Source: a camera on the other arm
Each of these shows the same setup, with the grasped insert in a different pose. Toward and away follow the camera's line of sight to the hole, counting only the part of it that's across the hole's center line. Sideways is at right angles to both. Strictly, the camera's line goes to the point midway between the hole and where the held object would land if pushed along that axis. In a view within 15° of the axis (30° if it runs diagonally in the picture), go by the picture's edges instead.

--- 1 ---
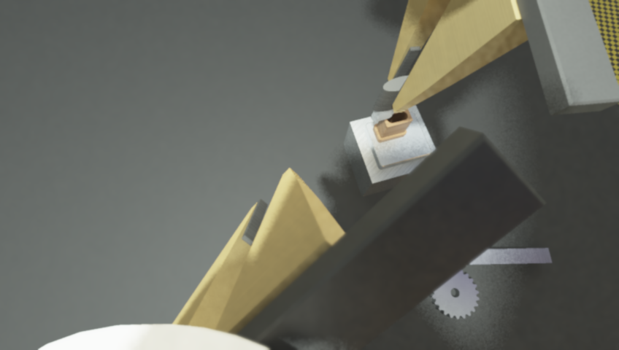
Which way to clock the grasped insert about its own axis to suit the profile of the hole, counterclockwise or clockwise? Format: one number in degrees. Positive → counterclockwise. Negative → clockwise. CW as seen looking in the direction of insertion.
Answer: 0
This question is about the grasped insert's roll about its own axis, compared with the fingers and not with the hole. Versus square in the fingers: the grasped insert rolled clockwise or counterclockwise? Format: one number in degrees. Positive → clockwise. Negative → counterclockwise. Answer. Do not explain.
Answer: -11
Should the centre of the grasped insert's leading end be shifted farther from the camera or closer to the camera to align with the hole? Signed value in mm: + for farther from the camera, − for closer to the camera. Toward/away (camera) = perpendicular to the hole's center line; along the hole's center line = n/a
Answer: 11.5
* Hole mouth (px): [397, 117]
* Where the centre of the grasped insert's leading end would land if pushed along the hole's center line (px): [378, 121]

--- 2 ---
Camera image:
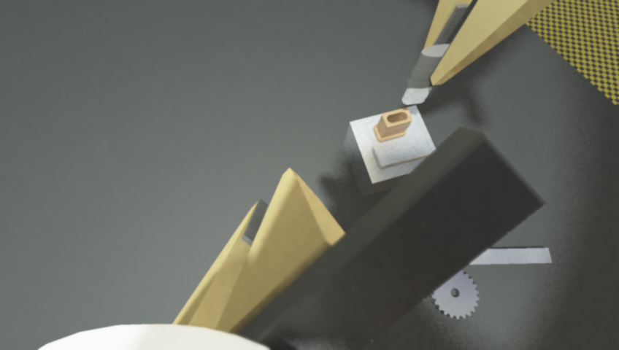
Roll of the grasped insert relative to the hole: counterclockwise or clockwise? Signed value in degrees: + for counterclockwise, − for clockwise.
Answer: -8
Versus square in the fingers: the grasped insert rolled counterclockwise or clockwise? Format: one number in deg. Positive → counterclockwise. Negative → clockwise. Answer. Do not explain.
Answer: 0
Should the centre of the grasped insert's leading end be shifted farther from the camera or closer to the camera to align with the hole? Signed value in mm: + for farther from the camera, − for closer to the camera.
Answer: -3.4
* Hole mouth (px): [397, 117]
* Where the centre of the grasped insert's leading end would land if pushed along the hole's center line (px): [402, 115]

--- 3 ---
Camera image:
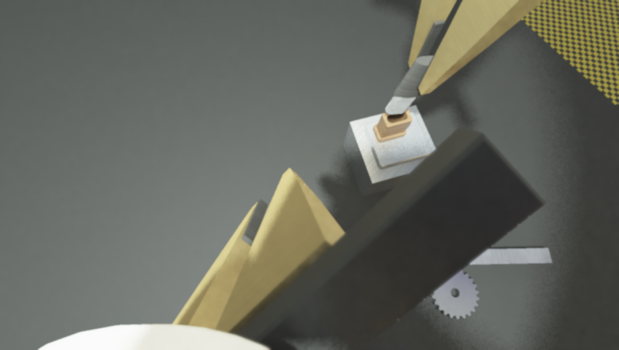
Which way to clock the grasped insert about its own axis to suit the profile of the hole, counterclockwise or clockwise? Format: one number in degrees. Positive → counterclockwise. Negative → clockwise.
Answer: 2
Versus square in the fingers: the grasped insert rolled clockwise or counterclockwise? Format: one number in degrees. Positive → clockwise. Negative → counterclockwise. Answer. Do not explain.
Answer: 1
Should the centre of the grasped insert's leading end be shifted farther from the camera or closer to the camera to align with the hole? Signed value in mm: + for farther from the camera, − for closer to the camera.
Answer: 5.0
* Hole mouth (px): [397, 117]
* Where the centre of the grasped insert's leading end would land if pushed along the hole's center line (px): [389, 119]

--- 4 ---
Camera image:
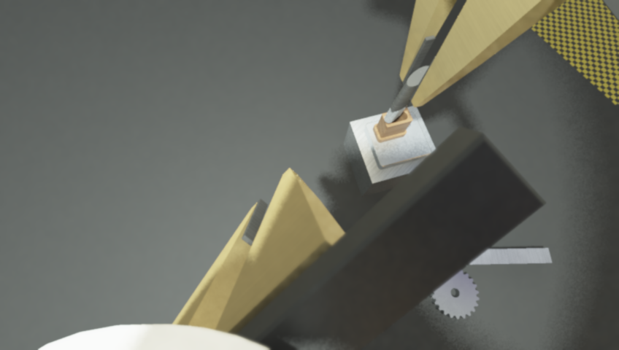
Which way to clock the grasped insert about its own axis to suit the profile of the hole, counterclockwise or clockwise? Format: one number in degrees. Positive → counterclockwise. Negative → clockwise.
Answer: -25
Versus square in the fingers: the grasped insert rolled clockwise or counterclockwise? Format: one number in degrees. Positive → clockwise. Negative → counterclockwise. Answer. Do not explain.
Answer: -25
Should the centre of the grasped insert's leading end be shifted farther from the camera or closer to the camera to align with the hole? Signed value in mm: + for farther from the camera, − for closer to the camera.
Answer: 4.9
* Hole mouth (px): [397, 117]
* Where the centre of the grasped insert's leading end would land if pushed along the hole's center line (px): [390, 119]

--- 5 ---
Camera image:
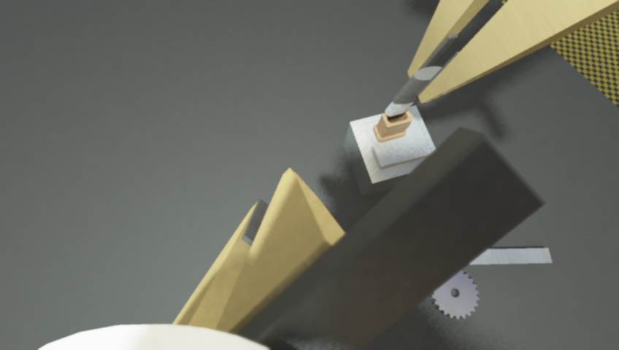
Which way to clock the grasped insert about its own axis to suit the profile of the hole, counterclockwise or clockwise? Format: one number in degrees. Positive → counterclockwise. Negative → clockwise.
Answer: -3
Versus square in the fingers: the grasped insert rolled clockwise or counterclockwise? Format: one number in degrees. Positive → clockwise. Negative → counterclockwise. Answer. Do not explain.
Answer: 0
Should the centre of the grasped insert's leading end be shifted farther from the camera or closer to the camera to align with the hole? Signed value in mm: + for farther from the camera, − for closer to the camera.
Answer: 3.1
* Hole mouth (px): [397, 117]
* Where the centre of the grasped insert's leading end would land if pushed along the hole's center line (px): [391, 117]

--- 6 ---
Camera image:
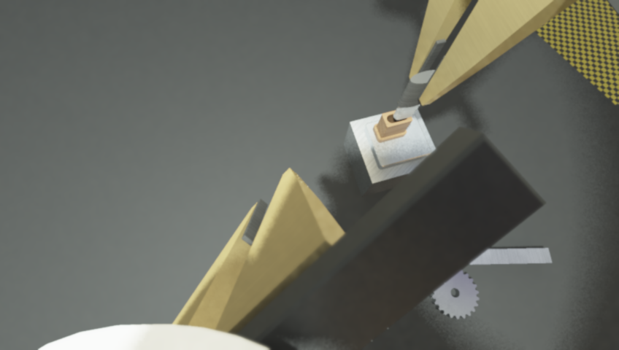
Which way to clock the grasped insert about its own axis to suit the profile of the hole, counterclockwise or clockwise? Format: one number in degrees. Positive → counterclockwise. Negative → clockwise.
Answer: 0
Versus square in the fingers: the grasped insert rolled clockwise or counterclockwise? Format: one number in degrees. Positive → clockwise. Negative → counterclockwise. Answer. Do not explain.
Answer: 0
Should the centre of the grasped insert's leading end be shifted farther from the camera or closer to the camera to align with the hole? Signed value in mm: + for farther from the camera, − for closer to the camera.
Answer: -3.7
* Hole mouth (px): [397, 117]
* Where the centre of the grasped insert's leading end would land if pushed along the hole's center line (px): [402, 115]

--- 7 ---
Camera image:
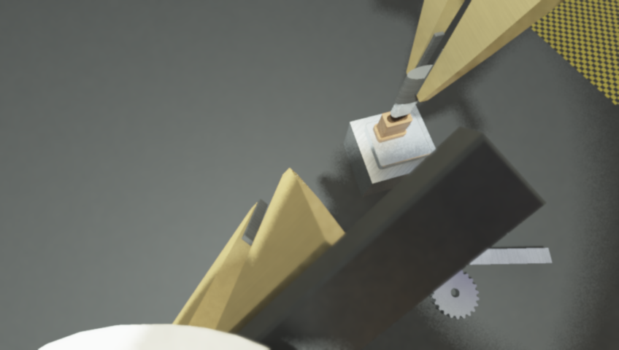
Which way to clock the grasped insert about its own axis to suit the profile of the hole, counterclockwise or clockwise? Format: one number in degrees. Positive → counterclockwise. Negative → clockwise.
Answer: 0
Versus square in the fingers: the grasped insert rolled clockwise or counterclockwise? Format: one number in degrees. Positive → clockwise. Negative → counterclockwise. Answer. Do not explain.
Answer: 0
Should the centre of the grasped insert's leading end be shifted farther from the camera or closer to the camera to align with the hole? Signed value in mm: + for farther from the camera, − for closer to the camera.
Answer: 0.0
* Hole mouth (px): [397, 117]
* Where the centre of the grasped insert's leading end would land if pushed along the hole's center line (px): [397, 117]

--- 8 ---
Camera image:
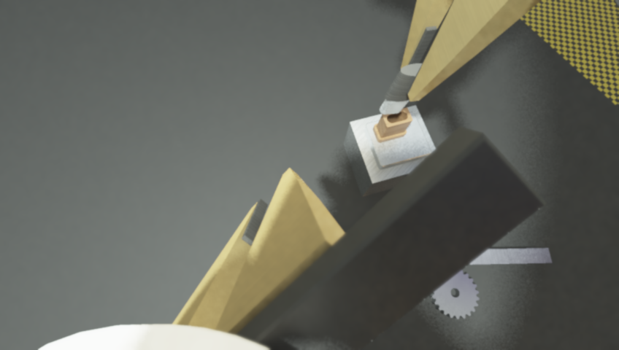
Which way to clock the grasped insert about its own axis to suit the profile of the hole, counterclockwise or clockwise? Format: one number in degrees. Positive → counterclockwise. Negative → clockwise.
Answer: 8
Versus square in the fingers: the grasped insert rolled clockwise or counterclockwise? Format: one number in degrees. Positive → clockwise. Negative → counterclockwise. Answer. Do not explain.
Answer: 0
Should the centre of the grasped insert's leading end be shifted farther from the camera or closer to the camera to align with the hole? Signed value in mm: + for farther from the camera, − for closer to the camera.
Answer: 7.7
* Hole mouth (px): [397, 117]
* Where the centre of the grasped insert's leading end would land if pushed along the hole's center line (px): [384, 120]
